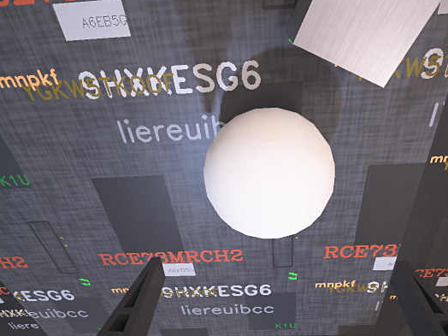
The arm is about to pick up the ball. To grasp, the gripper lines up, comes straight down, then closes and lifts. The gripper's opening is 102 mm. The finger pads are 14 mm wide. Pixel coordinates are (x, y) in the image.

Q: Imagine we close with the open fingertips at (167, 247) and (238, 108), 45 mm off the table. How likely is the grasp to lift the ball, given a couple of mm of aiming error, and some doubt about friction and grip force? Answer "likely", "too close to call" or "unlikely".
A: unlikely
